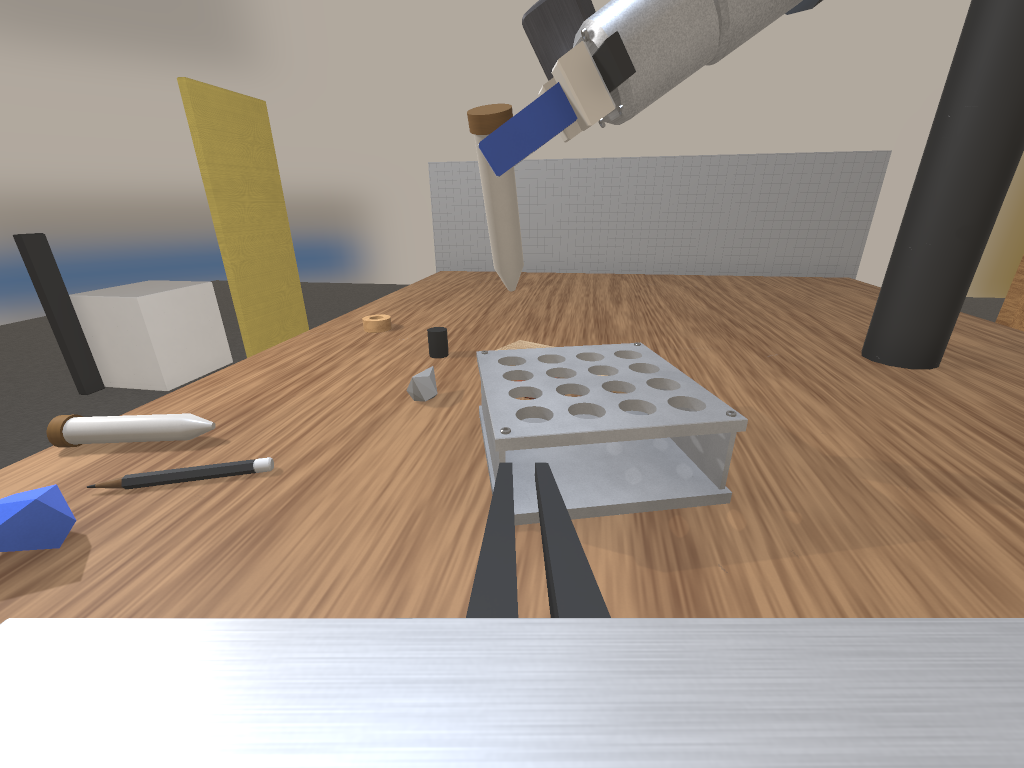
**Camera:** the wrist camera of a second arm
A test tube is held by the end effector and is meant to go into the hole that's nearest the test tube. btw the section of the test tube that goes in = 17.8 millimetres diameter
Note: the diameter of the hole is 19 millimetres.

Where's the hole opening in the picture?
(512, 361)

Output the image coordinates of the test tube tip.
(511, 289)

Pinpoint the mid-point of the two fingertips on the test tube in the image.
(486, 164)

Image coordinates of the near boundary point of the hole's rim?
(512, 365)

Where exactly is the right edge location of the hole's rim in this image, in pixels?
(526, 360)

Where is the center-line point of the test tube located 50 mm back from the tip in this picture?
(501, 208)

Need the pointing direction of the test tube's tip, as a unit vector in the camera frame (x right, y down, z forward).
[0.11, 0.73, 0.67]

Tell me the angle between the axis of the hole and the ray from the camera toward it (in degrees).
70°

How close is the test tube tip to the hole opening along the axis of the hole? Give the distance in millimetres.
48.3 mm

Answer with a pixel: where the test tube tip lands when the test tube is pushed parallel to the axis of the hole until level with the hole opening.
(512, 363)

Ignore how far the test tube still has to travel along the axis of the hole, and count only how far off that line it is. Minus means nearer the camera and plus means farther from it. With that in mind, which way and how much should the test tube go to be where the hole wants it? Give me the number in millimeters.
+4.5 mm

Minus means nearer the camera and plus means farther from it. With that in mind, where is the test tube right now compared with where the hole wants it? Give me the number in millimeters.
-4.5 mm

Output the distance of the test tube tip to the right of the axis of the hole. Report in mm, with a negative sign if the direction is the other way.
0.3

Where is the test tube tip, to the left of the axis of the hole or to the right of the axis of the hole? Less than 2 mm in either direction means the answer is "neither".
neither

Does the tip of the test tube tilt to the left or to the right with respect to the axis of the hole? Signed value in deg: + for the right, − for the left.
6

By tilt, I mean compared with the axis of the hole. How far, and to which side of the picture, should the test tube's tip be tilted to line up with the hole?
6° to the left

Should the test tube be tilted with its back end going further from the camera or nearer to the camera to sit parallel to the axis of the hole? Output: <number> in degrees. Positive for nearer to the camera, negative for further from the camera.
-20
